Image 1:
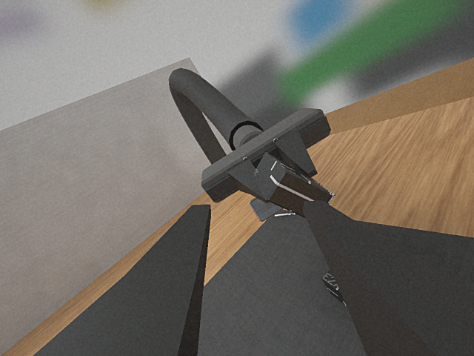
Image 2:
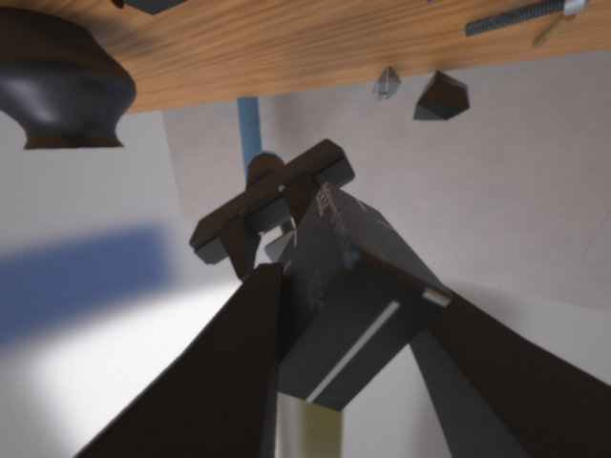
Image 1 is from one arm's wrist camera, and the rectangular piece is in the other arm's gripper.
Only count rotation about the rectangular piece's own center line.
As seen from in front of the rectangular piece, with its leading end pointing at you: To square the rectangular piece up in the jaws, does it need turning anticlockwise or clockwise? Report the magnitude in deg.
clockwise, 30.8°

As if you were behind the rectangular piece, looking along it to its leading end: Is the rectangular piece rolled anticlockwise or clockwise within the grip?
clockwise

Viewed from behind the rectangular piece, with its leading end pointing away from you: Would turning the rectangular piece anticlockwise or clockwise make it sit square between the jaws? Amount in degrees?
anticlockwise, 30.8°
